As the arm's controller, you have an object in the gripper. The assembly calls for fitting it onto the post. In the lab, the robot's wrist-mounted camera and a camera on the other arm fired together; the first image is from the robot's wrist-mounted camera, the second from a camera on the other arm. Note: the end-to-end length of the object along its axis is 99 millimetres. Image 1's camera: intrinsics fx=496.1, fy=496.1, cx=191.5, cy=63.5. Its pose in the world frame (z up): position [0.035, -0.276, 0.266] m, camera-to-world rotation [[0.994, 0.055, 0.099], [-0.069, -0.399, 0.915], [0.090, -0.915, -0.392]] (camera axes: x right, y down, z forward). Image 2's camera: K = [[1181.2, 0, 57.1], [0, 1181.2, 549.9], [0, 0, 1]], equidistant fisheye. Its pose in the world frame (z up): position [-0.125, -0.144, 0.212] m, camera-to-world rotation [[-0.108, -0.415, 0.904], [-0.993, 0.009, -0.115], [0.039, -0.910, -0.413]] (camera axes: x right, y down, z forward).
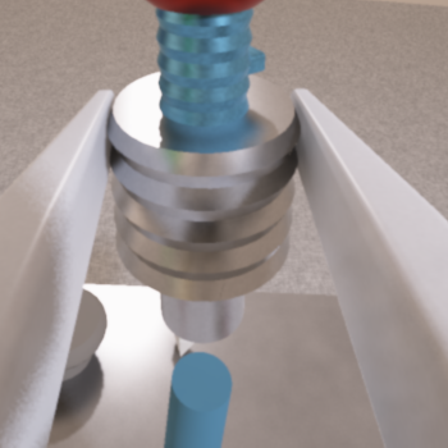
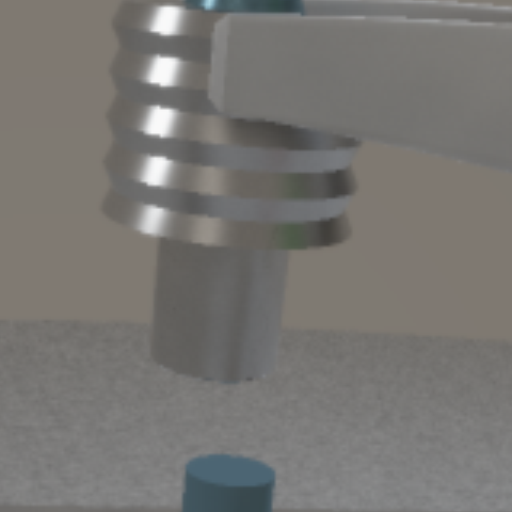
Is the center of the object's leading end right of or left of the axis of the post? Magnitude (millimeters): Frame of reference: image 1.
left, 2.5 mm

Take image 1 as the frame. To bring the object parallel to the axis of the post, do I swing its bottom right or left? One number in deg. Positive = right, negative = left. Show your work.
Bottom at (201, 306)
50 mm back along its center line: (203, 127)
If it were straight, that would be at (225, 128)
The difference has a component of 22.3 px left
At about 4.92 px/mm, that's 22.3 / 4.92 = 4.5 mm
Its back end leans asin(4.5 / 50) = 5° that way, so its bottom points right
Final answer: -5

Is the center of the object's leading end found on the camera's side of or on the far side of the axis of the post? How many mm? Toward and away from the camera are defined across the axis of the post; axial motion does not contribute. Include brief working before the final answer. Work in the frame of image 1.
Image 1: bottom at (201, 306), post at (201, 380)
Image 2: bottom at (212, 359), post at (230, 470)
Let g be the gap along the axis, d the offset away from image 1's camera, and s the offset to the right in image 1
s ≈ -2.5 mm
In image 1 it looks 14.9 mm out along the axis: 0.57 g + 0.82 d + 0.01 s = 14.9
In image 2 it looks 17.4 mm out along the axis: 0.94 g - 0.02 d + 0.34 s = 17.4
Solving: g = 19.5 mm, d = 4.6 mm
Final answer: far side, 4.6 mm
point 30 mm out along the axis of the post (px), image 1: (214, 291)
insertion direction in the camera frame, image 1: [-0.09, 0.92, 0.39]
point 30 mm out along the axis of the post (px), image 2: (246, 294)
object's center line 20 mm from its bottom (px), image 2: (224, 238)
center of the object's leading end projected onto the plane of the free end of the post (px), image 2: (202, 473)
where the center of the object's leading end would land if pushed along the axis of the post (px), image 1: (194, 360)

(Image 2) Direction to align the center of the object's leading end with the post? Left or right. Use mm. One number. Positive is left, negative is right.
-4.6

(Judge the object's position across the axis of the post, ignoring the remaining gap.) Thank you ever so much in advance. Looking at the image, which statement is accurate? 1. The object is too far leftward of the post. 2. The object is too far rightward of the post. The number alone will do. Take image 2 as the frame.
1

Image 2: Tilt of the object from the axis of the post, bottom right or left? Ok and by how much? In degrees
left, 1 deg

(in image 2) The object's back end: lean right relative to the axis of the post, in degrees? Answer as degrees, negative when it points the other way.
+1
